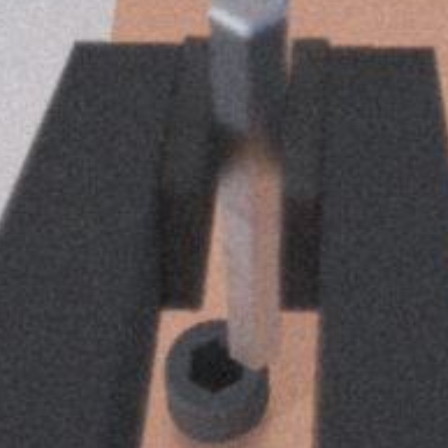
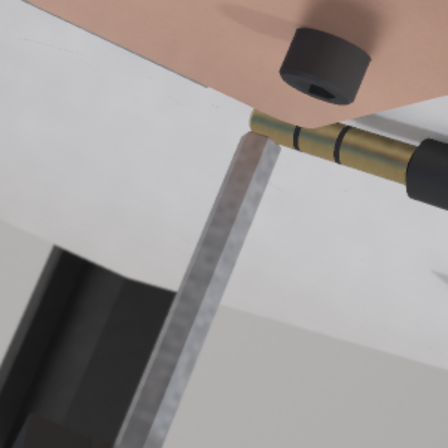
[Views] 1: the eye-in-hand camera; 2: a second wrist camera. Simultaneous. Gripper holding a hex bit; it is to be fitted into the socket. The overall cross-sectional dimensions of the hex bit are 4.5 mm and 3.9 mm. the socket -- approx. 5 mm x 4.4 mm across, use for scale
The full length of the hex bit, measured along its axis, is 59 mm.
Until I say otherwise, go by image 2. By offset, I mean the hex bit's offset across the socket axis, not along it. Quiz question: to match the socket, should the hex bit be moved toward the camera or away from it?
Away from it
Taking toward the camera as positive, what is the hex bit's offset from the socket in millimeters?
2.6 mm
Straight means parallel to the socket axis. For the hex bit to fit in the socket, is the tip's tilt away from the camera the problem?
Yes
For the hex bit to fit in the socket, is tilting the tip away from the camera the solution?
No
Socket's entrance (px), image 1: [215, 364]
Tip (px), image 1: [256, 342]
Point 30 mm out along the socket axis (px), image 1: [199, 168]
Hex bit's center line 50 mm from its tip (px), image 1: [250, 70]
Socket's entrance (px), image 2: [314, 89]
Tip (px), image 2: [262, 140]
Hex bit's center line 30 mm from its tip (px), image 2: [152, 410]
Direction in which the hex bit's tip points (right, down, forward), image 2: [0.39, -0.86, 0.32]
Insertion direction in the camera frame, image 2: [0.40, -0.90, 0.16]
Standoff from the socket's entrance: 7.7 mm
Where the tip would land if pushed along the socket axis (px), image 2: [290, 73]
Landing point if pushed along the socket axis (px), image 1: [258, 386]
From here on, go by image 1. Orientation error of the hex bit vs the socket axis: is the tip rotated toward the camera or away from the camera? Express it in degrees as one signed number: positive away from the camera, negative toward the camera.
10
